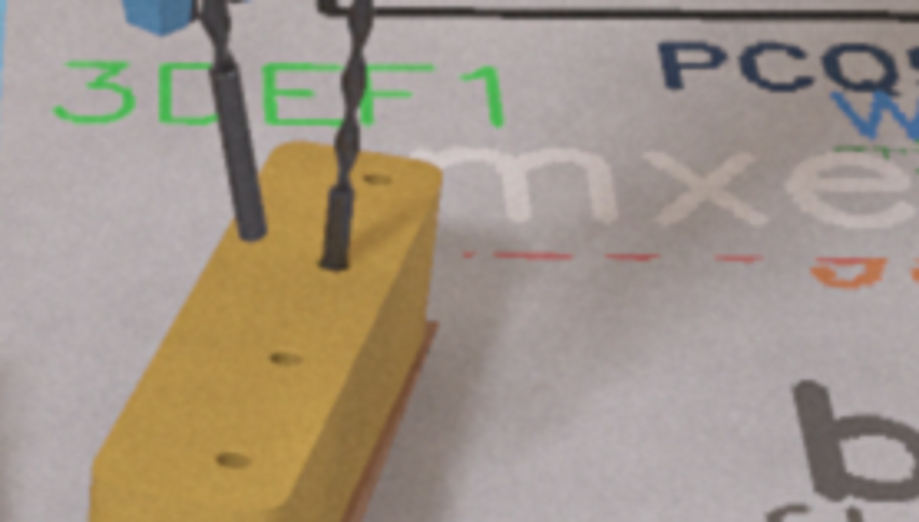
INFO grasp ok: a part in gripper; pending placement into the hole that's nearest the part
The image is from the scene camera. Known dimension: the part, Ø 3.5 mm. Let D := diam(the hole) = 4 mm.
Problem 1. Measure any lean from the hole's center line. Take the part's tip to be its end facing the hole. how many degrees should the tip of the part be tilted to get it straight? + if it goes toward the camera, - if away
+13.6°
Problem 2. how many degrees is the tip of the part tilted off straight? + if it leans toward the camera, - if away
-13.6°
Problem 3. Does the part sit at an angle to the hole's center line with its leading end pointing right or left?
Right
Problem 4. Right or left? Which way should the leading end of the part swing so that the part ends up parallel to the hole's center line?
Left
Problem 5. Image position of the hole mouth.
(233, 458)
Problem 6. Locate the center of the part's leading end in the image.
(253, 234)
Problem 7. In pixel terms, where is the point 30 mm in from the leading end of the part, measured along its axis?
(216, 29)
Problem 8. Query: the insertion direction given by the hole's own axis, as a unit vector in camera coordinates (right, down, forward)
[0.01, 0.83, 0.56]
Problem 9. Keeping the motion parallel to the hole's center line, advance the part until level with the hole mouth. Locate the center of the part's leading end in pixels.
(232, 458)
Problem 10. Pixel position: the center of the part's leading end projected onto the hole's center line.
(254, 234)
